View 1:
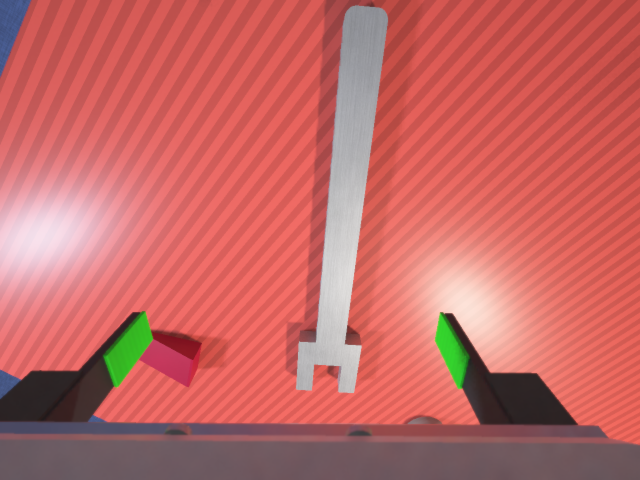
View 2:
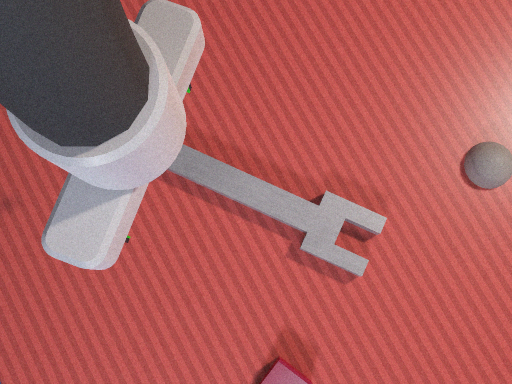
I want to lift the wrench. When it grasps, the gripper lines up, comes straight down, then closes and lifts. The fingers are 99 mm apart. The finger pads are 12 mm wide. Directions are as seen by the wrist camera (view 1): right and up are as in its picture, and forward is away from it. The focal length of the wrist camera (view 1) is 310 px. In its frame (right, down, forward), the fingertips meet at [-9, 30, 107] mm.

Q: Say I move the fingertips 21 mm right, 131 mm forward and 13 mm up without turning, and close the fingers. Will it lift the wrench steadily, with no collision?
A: Yes

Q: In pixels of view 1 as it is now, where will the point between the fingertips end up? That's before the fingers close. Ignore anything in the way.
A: [335, 261]

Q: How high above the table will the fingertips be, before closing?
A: 8 mm

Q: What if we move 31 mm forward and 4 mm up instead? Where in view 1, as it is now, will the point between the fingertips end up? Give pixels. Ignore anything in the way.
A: [298, 297]

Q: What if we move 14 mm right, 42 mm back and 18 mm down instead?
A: [341, 467]

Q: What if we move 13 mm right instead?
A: [330, 325]

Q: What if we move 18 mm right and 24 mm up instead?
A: [345, 255]

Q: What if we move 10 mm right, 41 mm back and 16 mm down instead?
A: [321, 453]

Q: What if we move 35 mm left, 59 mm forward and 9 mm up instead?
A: [236, 278]

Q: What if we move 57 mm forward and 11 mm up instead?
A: [302, 274]
